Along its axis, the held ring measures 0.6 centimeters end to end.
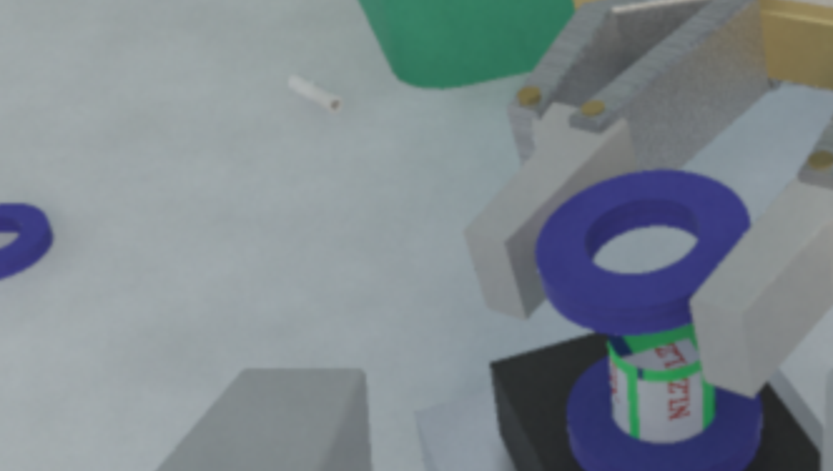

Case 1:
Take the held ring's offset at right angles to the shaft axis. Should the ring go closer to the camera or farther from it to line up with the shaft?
Farther
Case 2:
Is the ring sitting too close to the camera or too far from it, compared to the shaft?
Too close
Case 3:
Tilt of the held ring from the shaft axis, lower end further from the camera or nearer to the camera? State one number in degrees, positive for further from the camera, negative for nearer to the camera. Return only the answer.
2.5
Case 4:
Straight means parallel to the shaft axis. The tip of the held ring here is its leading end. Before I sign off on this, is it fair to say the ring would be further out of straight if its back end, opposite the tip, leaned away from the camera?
No
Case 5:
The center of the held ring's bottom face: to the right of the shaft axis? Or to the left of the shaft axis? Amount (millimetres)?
Left, 2 mm
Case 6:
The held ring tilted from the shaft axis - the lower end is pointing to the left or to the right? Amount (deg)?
Right, 7.0°
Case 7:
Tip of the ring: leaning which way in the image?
Right
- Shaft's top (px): [661, 335]
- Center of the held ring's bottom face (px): [647, 263]
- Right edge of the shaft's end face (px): [713, 333]
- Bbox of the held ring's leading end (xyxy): [542, 197, 754, 336]
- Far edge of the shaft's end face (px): [659, 302]
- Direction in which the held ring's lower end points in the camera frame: [0.17, 0.75, 0.64]
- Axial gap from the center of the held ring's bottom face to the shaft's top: 19 mm
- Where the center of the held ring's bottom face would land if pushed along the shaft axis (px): [651, 346]
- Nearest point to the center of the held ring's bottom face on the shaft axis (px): [658, 252]
